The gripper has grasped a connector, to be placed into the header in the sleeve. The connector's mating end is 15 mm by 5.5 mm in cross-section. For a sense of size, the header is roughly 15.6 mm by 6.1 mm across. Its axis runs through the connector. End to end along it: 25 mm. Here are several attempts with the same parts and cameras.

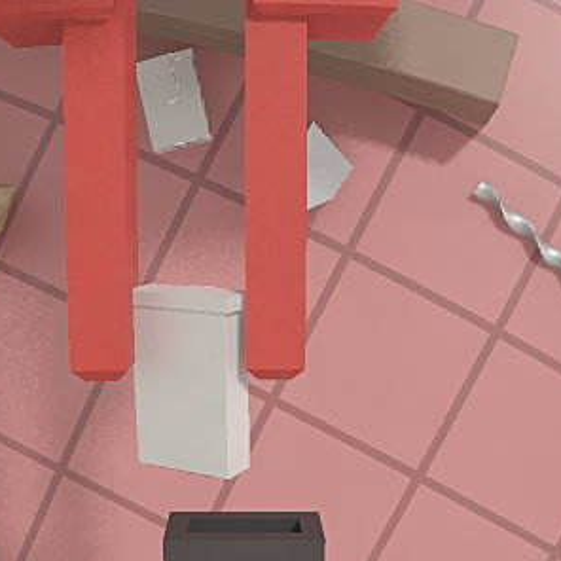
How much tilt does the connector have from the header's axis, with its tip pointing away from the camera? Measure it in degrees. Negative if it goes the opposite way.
5
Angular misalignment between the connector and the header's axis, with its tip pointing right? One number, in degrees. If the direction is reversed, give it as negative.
1
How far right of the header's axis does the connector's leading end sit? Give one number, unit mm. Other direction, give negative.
-7.0
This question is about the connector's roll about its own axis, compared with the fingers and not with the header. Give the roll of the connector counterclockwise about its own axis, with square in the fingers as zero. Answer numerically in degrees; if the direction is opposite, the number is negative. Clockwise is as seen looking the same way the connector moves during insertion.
-32
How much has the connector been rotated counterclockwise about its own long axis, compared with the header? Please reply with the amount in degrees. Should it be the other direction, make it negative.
-32

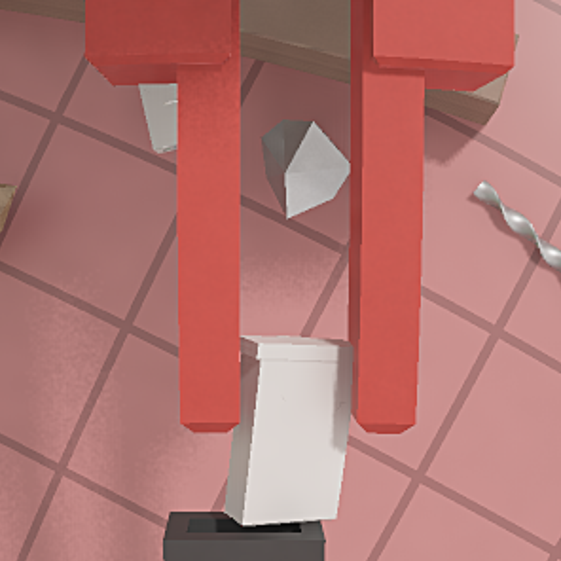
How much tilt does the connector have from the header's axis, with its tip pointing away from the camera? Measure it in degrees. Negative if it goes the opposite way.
1
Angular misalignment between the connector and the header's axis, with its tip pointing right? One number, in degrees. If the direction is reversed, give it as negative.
-6
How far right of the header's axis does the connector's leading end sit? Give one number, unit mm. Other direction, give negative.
5.1
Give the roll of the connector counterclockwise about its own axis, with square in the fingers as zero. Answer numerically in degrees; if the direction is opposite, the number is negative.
27
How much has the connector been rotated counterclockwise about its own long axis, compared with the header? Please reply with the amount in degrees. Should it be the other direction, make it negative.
27

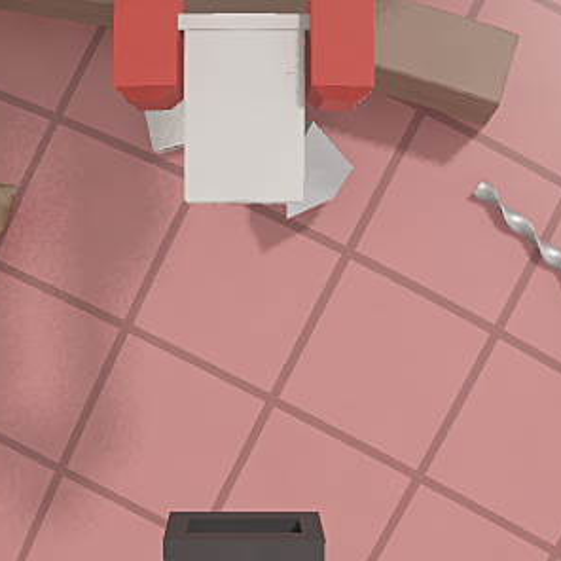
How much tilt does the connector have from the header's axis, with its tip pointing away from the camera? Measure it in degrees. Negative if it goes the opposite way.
0
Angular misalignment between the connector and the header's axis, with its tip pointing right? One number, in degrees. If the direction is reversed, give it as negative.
0
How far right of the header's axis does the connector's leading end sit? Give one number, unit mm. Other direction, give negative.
0.0
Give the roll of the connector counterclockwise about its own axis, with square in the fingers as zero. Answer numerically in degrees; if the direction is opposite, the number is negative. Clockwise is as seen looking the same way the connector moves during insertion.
0
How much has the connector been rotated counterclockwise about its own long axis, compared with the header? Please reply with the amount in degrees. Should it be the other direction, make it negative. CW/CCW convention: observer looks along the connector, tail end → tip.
0

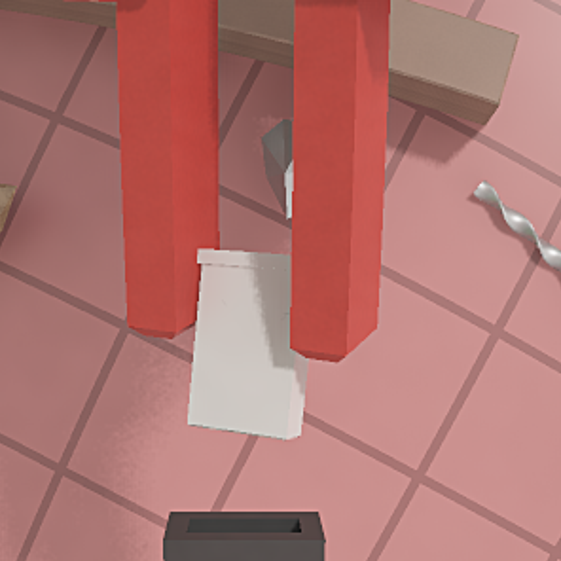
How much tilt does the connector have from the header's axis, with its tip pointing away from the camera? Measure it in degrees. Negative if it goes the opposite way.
-5
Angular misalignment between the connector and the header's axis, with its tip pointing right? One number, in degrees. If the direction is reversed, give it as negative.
-6
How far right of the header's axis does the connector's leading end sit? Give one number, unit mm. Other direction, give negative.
-0.1
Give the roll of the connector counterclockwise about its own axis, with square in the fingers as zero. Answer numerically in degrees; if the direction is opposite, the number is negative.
-1
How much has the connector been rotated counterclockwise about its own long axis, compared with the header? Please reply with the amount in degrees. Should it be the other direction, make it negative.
-24
